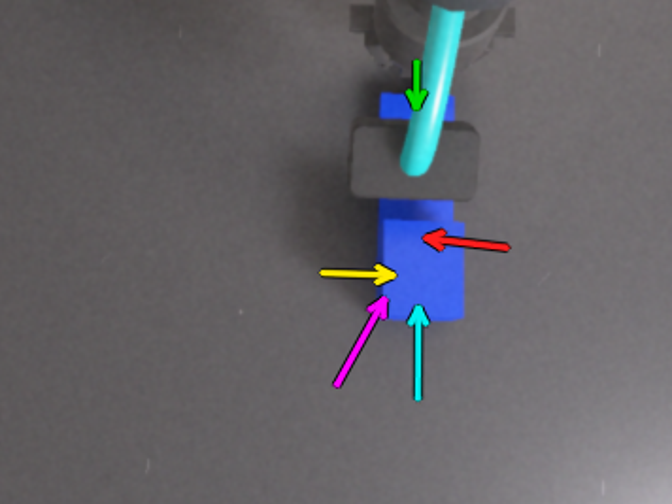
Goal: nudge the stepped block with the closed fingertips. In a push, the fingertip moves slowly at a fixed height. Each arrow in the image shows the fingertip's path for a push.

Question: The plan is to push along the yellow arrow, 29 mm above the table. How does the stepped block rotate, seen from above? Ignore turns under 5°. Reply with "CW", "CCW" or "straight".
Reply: CCW
